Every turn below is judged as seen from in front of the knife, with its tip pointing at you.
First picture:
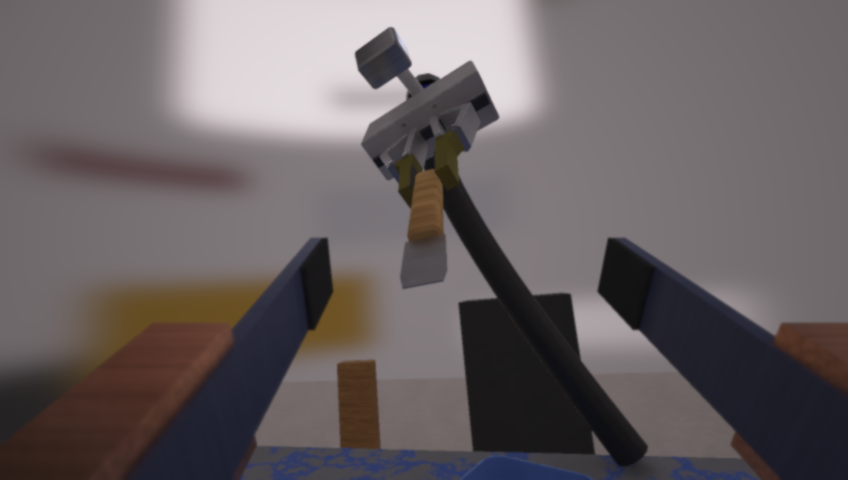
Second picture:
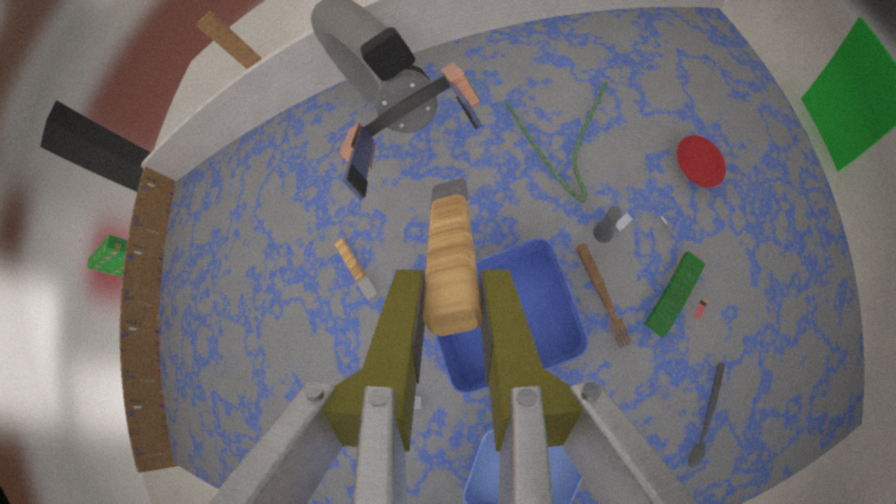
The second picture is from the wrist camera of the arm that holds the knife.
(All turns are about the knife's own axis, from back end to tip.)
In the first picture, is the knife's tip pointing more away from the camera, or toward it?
Toward
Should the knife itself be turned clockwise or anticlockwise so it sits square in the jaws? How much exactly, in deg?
Anticlockwise, 15.6 degrees
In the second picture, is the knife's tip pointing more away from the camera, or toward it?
Away
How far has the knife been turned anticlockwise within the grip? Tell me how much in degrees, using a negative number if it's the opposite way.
-15.6
